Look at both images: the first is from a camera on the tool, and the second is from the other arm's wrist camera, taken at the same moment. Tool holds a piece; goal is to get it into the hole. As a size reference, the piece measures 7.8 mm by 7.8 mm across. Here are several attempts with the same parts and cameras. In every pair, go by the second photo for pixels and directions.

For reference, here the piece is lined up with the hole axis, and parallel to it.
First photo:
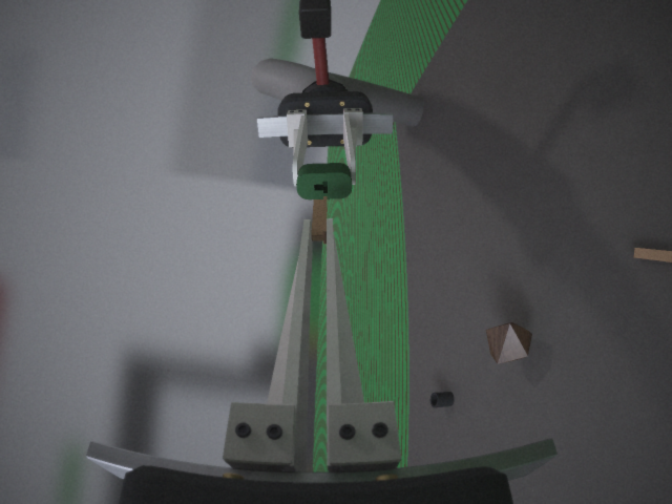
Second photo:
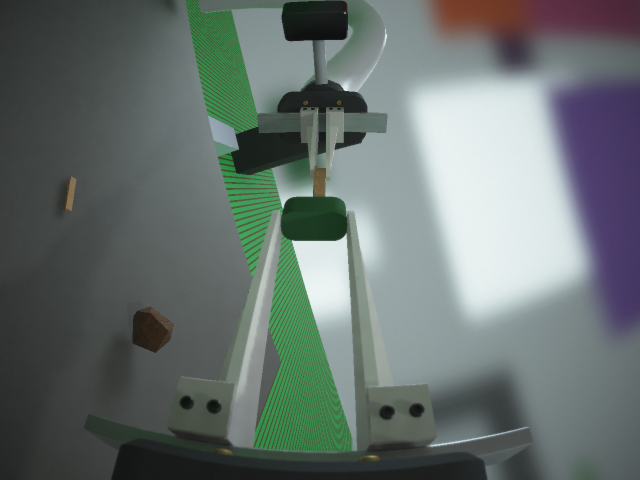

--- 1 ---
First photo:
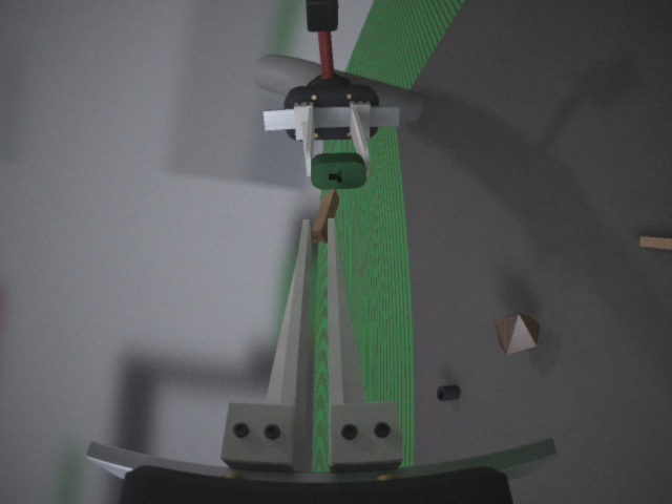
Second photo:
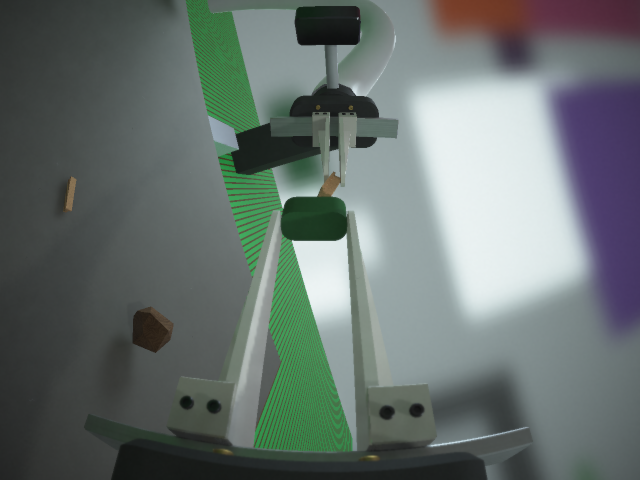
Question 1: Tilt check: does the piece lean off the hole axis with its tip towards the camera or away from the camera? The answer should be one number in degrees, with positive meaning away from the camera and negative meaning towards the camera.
-9

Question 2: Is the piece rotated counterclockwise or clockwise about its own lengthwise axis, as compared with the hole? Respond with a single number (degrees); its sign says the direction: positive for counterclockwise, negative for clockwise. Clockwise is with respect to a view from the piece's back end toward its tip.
21
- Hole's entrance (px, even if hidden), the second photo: [318, 211]

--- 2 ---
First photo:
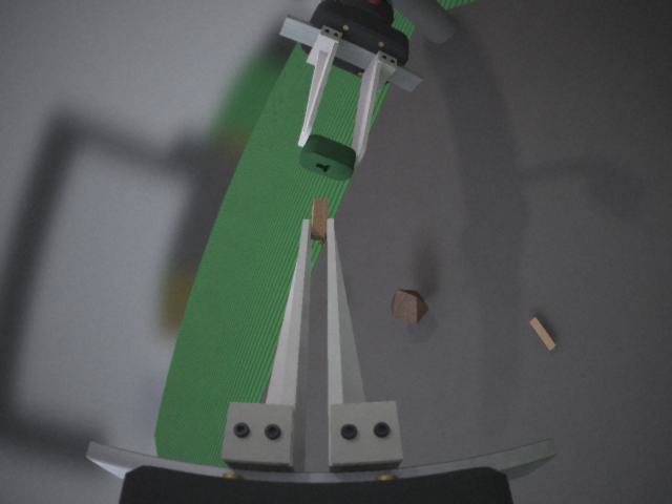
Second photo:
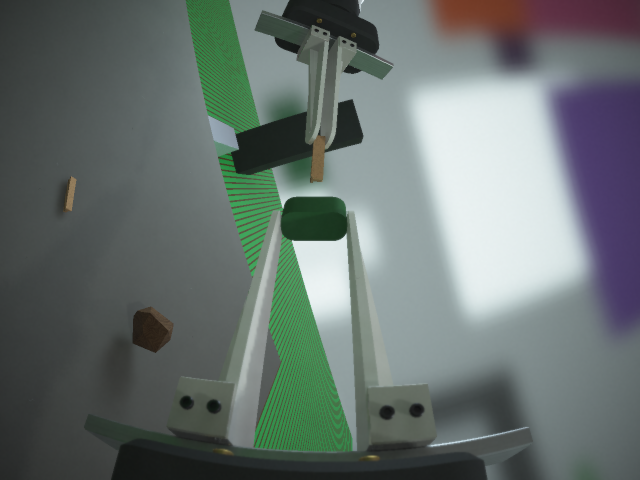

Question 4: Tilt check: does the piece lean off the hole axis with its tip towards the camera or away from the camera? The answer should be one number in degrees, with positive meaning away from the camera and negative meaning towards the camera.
30

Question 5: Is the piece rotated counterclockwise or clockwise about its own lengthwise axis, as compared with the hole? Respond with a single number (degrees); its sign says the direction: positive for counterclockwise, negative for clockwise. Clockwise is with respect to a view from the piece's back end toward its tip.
9
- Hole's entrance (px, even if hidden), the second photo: [318, 211]

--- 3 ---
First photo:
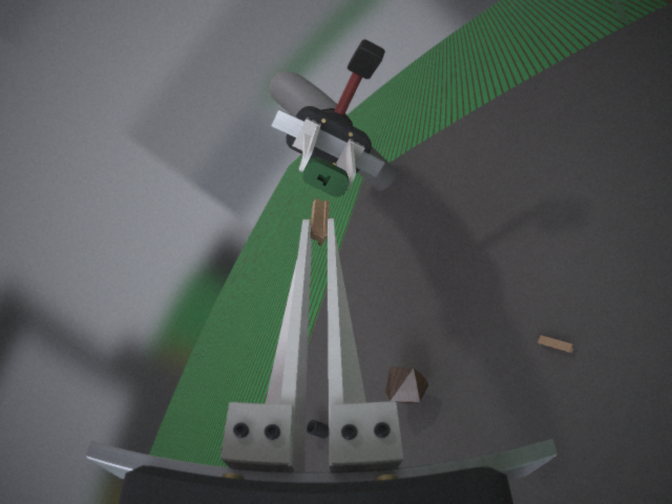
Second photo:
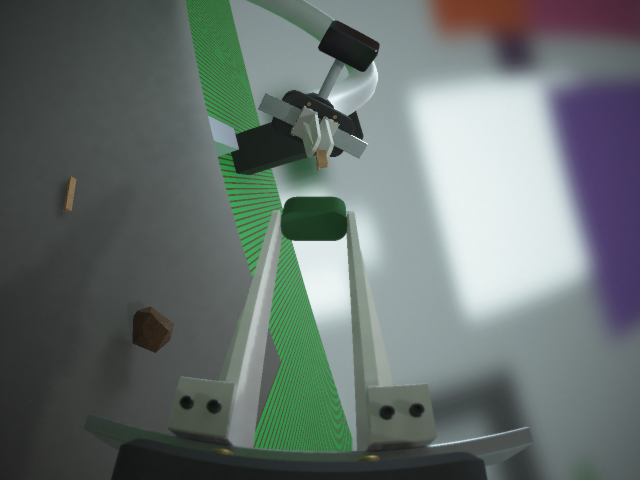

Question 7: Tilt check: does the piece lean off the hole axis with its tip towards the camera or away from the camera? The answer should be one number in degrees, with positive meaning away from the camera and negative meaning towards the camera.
-7

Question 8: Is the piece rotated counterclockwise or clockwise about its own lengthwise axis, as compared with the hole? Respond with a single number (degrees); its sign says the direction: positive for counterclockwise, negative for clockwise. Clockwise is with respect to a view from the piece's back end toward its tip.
0
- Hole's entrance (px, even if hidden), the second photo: [318, 211]

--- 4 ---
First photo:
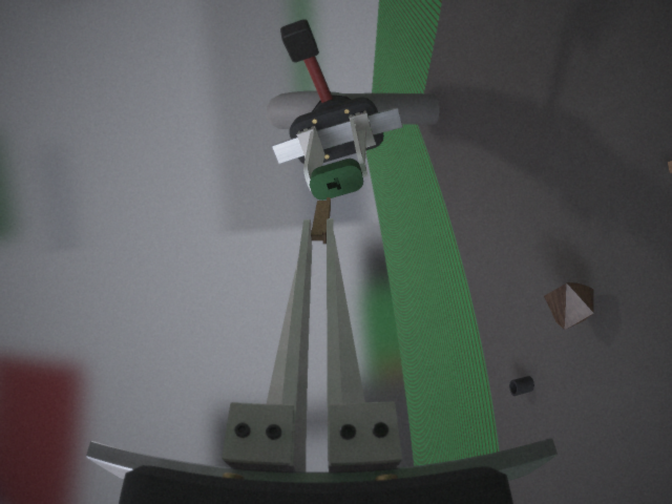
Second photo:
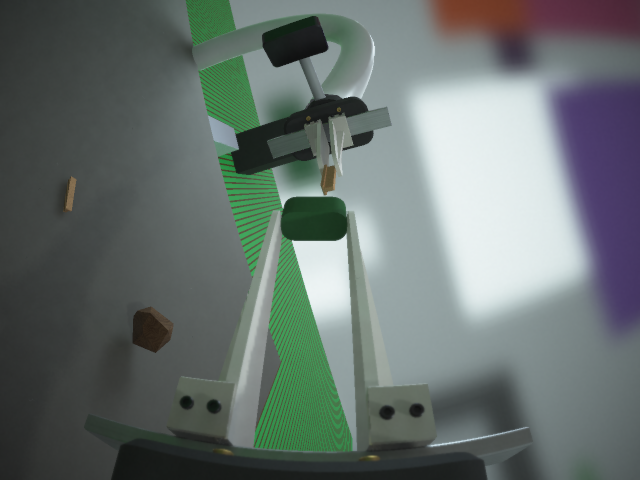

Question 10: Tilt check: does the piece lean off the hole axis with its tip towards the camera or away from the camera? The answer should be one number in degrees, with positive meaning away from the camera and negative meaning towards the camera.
-3

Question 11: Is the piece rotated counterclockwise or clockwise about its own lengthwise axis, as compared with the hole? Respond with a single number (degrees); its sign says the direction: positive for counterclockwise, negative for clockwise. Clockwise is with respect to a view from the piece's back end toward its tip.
-17
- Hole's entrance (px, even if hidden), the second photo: [318, 211]

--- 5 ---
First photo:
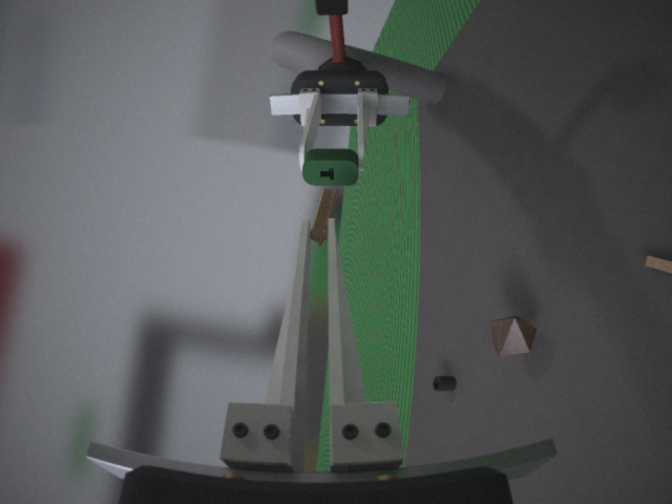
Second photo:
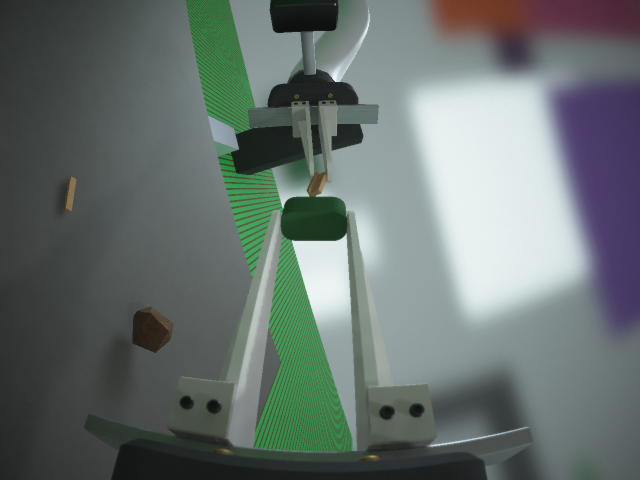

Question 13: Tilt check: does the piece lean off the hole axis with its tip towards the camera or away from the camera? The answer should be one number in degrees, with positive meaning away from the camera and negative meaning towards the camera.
-8

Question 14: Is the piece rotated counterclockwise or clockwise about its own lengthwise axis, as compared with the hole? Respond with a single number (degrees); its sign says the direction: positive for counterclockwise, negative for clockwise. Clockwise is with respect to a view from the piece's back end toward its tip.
-26
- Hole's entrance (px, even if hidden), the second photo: [318, 211]
